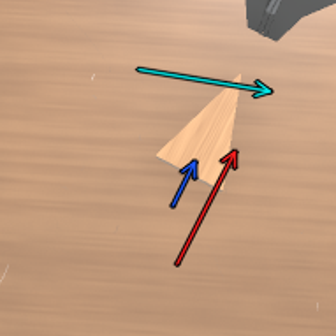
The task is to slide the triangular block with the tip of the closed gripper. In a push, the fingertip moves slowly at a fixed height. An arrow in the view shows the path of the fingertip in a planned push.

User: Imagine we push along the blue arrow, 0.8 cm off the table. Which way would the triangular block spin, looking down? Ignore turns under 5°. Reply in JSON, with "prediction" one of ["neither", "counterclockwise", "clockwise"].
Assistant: {"prediction": "neither"}
